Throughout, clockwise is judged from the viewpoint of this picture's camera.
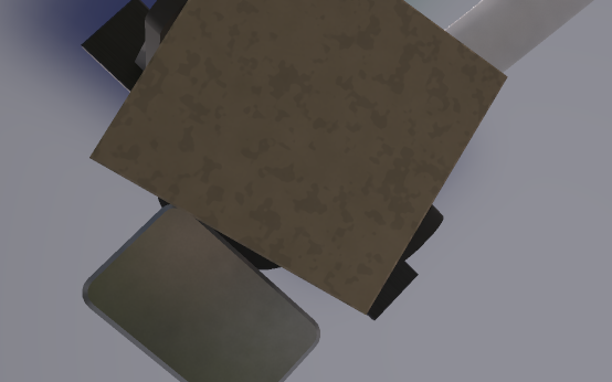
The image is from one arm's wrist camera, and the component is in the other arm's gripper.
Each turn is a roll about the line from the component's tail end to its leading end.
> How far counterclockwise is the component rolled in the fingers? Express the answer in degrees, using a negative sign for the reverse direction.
13
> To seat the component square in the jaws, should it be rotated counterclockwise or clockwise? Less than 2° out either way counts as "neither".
clockwise
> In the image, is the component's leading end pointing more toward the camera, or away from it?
toward
